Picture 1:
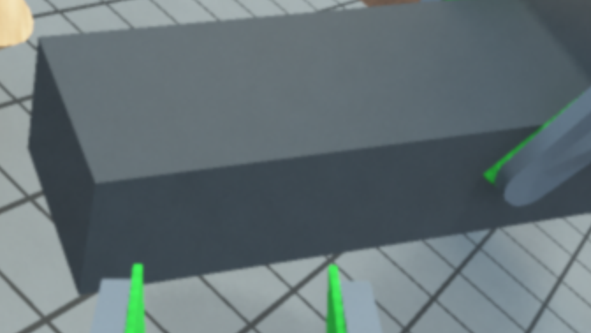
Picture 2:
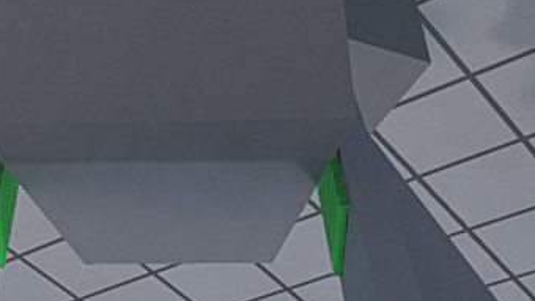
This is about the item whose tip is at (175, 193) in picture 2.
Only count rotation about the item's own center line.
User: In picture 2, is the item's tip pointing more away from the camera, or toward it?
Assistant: away
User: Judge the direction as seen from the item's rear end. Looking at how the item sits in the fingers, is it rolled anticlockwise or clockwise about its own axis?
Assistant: anticlockwise
